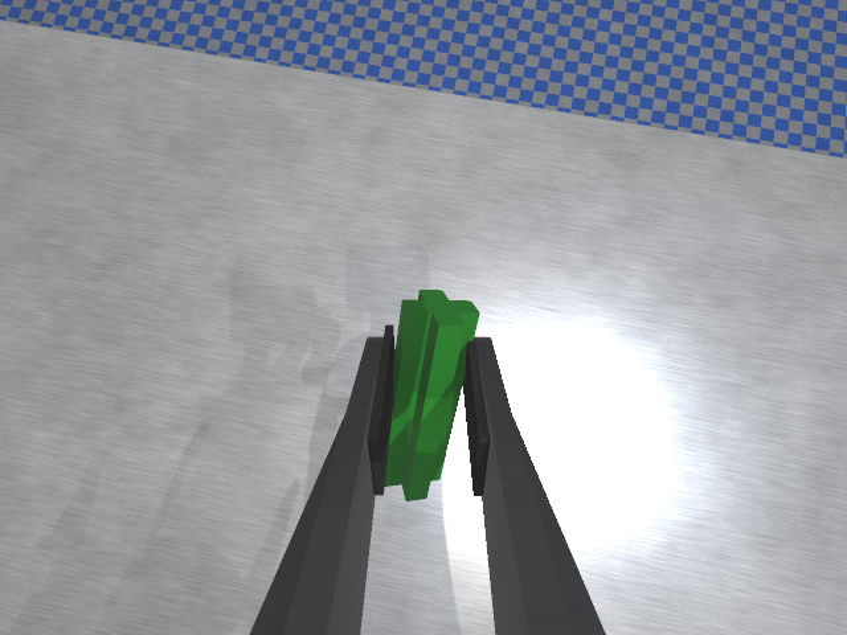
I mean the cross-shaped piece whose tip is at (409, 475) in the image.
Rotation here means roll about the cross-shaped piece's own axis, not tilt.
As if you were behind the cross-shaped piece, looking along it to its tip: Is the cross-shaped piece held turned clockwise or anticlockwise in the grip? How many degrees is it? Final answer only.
16° anticlockwise
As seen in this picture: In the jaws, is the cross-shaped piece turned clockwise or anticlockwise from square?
Anticlockwise
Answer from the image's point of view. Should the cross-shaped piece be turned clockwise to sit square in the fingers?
Yes
